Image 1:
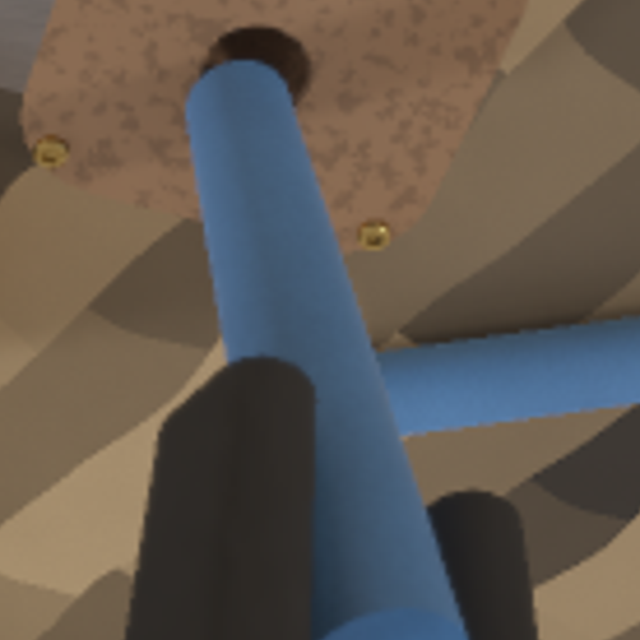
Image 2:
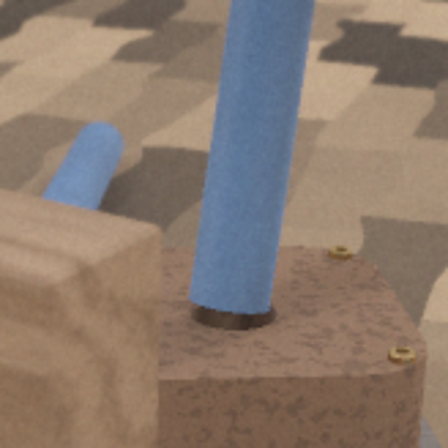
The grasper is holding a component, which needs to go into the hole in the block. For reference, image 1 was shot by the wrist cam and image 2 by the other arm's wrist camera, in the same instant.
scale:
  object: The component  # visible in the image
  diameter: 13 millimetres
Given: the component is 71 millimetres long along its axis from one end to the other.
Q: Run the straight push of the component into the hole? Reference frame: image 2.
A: Not yet. Tilt the component's rear end 5.7° left and 10.7° toward the camera, pivoting on its tip. Shift the component 1 mm right and 4 mm away from the camera. Then guide it straight in.
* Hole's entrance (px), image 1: x=256, y=72
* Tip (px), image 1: x=237, y=107
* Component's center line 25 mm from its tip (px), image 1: x=269, y=237
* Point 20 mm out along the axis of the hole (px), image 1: x=251, y=186
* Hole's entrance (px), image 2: x=232, y=313
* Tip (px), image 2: x=228, y=303
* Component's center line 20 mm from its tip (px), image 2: x=246, y=180
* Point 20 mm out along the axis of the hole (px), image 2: x=237, y=196
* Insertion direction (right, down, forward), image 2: [-0.03, 0.94, 0.34]
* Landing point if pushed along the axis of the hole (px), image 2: x=228, y=321
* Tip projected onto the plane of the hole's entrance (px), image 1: x=238, y=91

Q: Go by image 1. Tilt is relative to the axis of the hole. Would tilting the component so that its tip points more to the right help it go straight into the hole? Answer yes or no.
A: yes
